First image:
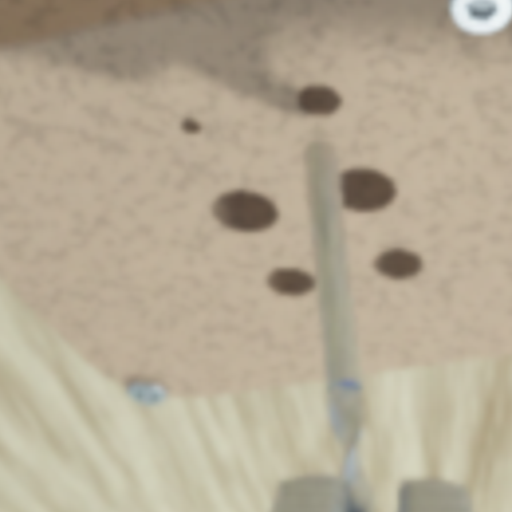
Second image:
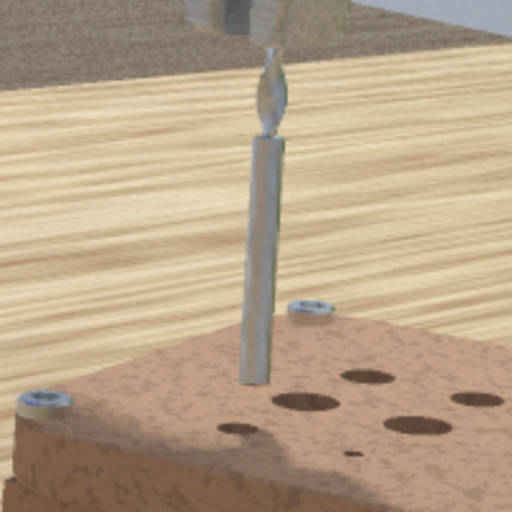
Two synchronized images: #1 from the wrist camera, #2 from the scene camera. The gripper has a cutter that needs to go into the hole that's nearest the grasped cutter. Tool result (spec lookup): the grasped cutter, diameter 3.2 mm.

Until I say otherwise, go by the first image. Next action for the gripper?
Tilt the cutter's tail end 8° to the left and 5° nearer to the camera, pivoting on its leading end. Move the cutter 0.0018 m nearer to the camera. Then slide it straight in.
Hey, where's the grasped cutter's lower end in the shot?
(319, 148)
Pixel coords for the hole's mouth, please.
(319, 100)
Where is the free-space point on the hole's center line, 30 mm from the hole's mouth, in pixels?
(303, 367)
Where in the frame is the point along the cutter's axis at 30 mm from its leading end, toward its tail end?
(350, 437)
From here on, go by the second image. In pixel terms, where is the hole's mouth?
(237, 428)
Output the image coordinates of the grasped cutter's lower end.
(253, 385)
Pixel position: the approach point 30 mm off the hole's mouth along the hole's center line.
(258, 141)
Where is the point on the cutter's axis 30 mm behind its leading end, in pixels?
(272, 93)
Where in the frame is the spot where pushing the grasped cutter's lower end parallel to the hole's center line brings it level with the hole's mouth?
(250, 425)
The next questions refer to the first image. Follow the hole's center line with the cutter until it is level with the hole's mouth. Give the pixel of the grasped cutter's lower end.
(321, 114)
